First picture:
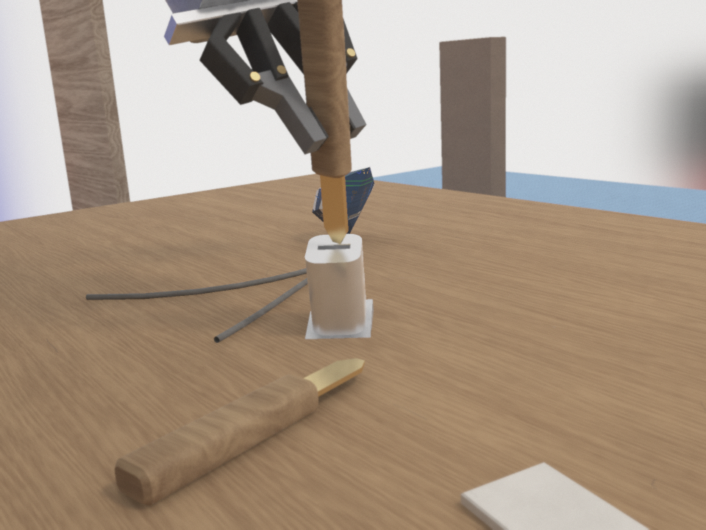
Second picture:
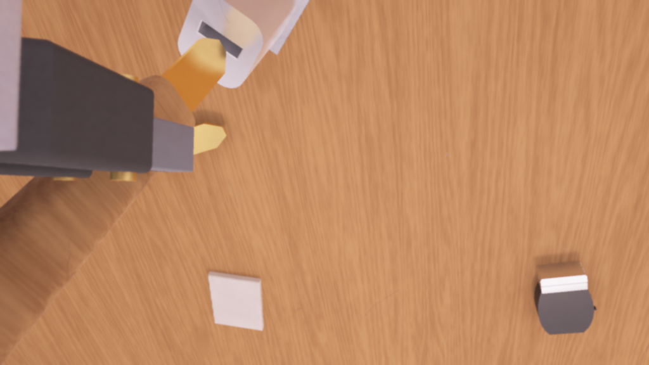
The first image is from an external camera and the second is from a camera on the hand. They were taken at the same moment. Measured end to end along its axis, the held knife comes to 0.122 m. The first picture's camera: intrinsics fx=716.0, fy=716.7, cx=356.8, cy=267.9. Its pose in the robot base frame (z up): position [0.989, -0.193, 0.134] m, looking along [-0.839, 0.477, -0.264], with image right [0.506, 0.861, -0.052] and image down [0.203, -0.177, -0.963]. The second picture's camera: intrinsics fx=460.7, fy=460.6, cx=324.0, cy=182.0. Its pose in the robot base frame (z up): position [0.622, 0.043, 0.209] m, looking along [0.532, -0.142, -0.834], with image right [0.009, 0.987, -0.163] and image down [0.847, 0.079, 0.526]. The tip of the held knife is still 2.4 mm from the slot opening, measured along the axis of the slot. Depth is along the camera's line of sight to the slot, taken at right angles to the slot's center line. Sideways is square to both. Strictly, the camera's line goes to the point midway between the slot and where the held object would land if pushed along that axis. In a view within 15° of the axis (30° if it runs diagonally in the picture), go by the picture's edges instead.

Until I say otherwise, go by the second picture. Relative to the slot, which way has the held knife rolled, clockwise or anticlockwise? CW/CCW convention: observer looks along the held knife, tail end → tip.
clockwise

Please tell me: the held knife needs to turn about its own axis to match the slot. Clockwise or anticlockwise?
anticlockwise

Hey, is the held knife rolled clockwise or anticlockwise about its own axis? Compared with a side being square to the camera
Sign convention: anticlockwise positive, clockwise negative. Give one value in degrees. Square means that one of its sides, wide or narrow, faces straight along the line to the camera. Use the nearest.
-20.0

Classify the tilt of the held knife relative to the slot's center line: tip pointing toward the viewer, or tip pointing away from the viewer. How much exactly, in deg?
1.0 degrees away

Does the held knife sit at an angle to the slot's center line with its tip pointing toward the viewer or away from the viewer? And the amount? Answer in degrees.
1.0 degrees away

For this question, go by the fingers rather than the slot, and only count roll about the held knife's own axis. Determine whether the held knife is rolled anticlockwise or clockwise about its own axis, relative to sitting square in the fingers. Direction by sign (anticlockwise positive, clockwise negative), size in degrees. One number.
11.3

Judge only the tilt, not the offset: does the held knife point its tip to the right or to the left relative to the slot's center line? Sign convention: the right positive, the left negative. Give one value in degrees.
-0.4

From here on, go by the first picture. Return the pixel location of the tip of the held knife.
[337, 242]

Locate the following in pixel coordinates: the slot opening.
[333, 246]

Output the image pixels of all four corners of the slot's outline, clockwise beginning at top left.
[317, 245], [350, 244], [349, 248], [316, 249]

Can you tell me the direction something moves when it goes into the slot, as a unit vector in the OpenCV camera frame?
[0.06, 0.88, 0.47]

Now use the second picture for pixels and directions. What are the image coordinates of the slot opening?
[219, 40]

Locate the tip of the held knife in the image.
[221, 46]

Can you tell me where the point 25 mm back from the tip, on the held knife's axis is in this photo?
[189, 80]

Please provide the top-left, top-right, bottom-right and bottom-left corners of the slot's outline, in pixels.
[201, 21], [242, 49], [236, 59], [197, 32]

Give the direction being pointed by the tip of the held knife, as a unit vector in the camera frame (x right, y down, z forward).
[0.26, -0.66, 0.71]

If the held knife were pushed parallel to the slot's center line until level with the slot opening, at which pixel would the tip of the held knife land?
[224, 43]

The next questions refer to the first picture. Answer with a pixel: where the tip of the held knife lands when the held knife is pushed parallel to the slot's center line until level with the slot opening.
[337, 246]

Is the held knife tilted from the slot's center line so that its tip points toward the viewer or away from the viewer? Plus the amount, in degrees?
0.8 degrees toward
